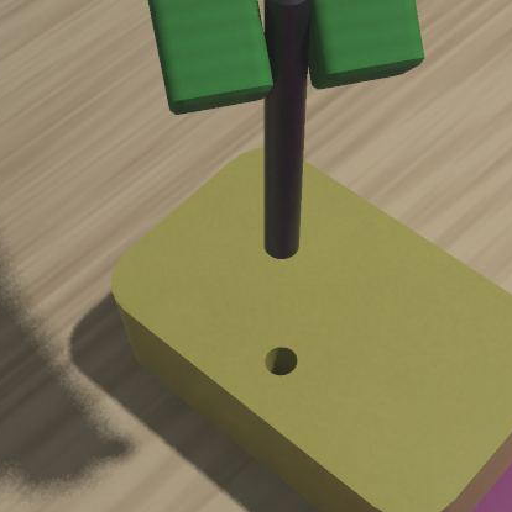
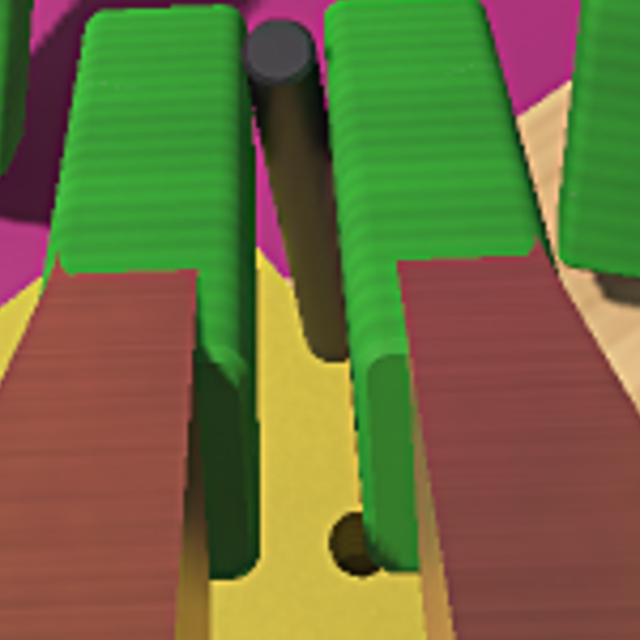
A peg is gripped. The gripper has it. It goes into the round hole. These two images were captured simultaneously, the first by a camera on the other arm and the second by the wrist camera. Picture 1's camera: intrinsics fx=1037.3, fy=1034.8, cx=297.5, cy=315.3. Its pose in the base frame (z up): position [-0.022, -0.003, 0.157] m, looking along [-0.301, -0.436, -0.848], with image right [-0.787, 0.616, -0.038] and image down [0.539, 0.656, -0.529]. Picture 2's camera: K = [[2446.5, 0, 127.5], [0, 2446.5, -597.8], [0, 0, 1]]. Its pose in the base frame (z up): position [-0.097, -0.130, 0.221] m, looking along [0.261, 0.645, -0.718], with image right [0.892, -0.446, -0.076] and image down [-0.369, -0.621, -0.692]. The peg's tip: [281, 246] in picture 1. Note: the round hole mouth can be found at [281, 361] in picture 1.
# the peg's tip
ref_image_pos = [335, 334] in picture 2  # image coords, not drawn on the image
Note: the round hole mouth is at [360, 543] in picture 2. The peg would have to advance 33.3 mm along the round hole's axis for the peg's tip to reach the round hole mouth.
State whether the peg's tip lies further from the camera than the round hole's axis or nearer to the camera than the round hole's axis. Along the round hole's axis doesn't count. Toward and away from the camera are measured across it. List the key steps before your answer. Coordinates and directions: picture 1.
Picture 1: tip at [281, 246], round hole at [281, 361]
Picture 2: tip at [335, 334], round hole at [360, 543]
Let g be the gap along the axis, d the offset away from picture 1's camera, and s the offset to the right in picture 1
s ≈ 1.6 mm
In picture 1 it looks 14.2 mm out along the axis: 0.49 g + 0.87 d - 0.01 s = 14.2
In picture 2 it looks 13.3 mm out along the axis: 0.32 g - 0.94 d + 0.07 s = 13.3
Solving: g = 33.6 mm, d = -2.6 mm
Answer: nearer
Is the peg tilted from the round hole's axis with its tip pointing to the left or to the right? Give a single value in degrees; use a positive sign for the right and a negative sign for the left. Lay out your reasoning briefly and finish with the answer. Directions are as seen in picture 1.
Tip at [281, 246]
30 mm back along its center line: [285, 68]
If it were straight, that would be at [266, 71]
The difference has a component of 20.0 px to the right
At about 9.97 px/mm, that's 20.0 / 9.97 = 2.0 mm
Its top leans asin(2.0 / 30) = 4° that way, so its tip points to the left
Answer: -4
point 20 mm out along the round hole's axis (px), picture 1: [273, 289]
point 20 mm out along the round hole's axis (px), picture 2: [358, 446]
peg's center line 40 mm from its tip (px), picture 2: [278, 50]
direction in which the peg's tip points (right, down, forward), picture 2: [0.14, 0.68, 0.71]
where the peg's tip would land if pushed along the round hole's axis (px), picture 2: [342, 508]
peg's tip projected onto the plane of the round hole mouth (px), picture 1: [292, 374]
